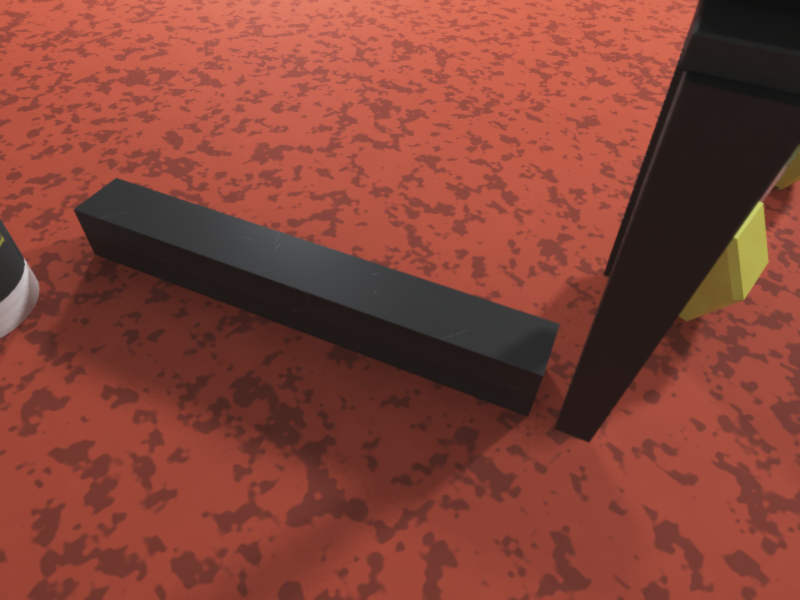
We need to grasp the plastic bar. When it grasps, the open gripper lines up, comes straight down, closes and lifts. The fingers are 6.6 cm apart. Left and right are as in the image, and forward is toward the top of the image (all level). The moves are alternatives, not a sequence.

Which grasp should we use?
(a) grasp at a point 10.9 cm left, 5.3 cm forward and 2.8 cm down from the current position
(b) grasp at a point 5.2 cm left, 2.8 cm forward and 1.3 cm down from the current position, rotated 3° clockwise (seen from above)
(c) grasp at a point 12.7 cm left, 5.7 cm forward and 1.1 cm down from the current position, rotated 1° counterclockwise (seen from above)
(a)

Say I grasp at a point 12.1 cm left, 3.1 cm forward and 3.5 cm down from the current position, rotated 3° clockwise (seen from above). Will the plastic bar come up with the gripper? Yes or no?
No

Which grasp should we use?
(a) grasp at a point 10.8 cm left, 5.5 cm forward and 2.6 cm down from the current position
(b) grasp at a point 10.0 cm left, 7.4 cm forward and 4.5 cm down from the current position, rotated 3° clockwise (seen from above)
(a)

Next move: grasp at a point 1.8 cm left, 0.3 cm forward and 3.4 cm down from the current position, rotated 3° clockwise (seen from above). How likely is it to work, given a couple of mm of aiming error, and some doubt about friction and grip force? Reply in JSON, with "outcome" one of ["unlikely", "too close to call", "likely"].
{"outcome": "likely"}
